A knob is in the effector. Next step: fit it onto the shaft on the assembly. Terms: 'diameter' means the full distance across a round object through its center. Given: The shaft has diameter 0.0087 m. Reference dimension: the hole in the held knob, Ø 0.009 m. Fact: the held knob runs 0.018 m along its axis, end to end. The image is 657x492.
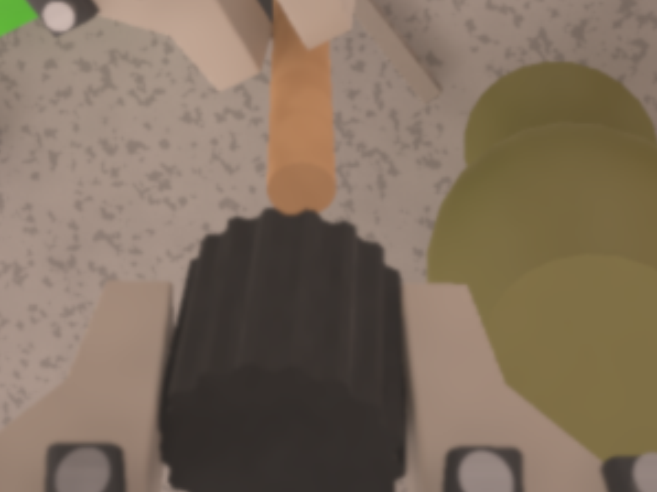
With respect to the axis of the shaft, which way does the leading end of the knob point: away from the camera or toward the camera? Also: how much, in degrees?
0.3° toward
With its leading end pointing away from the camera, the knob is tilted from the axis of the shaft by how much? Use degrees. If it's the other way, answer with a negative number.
-0.3
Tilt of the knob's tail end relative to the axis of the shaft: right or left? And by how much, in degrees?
5.3° left
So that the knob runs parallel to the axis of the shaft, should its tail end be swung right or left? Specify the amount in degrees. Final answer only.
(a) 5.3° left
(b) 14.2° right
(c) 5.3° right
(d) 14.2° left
c
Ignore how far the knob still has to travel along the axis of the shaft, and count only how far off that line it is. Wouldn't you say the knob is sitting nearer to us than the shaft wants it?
No
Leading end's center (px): (294, 291)
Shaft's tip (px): (301, 189)
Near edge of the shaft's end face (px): (301, 162)
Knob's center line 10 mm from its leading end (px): (285, 378)
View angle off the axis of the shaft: 45.9°
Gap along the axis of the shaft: 13 mm
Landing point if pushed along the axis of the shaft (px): (295, 198)
